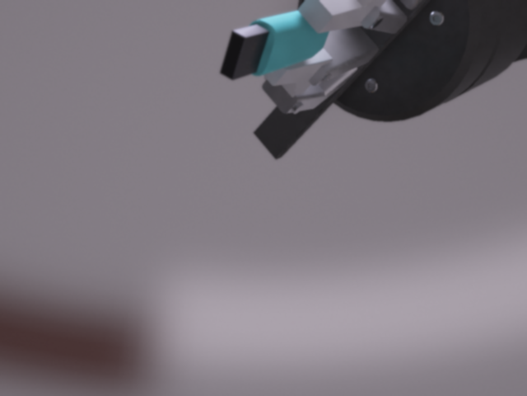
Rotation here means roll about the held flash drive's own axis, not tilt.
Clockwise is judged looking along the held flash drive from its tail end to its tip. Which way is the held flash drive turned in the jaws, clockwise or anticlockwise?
Clockwise
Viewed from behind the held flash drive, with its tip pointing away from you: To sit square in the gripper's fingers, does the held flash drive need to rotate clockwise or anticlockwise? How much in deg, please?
Anticlockwise, 20°
